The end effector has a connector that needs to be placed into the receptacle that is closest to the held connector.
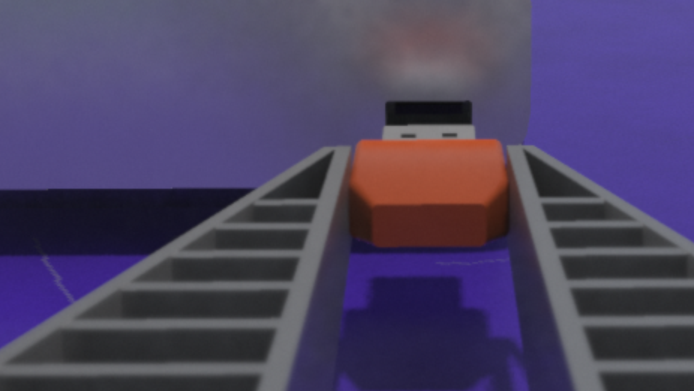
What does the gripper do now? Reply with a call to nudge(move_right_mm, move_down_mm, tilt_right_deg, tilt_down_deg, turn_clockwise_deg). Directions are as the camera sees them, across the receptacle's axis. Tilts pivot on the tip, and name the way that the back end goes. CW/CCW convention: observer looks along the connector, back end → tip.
nudge(0.0, 0.0, 0, 0, 0)
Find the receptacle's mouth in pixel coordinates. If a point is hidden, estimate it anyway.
(428, 117)
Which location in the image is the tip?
(428, 141)
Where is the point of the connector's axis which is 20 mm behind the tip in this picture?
(429, 184)
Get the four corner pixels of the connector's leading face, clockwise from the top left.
(383, 125), (474, 124), (474, 157), (383, 158)
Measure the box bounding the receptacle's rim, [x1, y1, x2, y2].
[385, 100, 472, 133]
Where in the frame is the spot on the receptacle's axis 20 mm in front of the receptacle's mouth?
(428, 154)
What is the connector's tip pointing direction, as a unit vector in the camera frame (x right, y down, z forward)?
[0.00, -0.21, 0.98]
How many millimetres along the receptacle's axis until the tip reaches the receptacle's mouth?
Can't tell exactly when looking along the axis: about 0 to 18 mm. A look from the side would help.
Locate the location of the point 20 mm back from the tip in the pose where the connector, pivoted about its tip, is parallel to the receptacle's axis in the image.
(429, 184)
